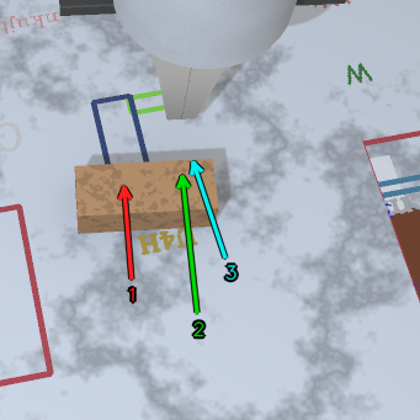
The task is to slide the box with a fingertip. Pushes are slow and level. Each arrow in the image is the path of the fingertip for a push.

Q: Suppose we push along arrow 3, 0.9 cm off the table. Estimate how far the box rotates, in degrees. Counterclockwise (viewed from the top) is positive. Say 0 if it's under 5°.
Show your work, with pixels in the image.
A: The push goes from (225, 257) to (193, 162).
In the image, it goes mostly up.
The center of mass is at (144, 196).
The push's line passes right of the center of mass.
Pushing up, right of the center of mass, turns it counterclockwise.
Answer: 43
